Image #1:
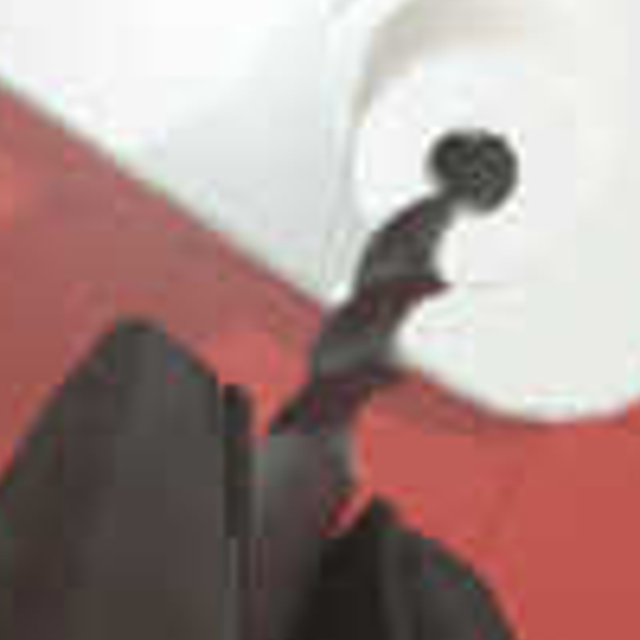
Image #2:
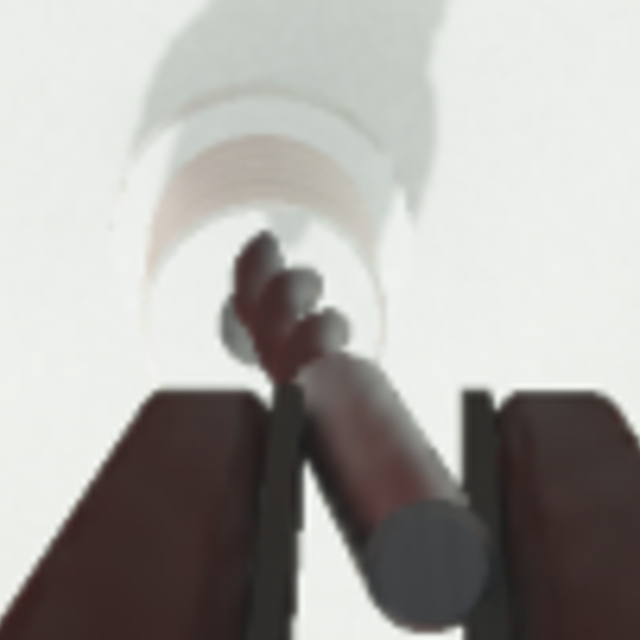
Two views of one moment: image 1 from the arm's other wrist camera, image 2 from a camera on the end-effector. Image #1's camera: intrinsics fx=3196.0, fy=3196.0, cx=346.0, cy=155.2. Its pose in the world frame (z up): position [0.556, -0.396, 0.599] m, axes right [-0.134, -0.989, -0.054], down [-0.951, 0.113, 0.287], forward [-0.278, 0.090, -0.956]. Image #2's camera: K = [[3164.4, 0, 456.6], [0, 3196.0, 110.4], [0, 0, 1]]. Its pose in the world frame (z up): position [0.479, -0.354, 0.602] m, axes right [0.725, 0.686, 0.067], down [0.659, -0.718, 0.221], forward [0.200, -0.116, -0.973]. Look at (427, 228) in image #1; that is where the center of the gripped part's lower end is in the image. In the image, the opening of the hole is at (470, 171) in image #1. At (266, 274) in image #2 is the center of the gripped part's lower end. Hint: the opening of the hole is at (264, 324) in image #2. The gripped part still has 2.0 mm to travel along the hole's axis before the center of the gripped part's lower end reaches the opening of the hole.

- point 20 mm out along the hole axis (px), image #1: (463, 306)
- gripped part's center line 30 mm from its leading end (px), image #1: (304, 472)
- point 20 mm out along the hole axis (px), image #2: (267, 455)
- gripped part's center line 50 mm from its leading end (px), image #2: (407, 524)
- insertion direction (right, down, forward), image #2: [-0.07, -0.22, 0.97]
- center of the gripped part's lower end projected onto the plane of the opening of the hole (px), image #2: (266, 264)
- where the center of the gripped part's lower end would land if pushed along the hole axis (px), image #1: (428, 216)

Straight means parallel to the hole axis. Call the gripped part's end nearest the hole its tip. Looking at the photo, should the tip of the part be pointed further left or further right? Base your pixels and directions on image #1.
It should be pointed further left.

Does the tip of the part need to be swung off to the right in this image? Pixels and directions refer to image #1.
No.

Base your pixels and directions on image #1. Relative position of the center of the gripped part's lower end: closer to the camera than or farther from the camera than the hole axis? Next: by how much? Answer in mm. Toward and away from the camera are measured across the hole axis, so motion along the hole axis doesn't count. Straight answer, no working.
farther, 2.5 mm

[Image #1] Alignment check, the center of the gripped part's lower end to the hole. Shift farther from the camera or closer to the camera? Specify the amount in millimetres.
closer, 2.5 mm

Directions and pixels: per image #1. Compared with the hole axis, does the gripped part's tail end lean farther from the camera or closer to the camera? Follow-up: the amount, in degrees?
farther, 2 degrees
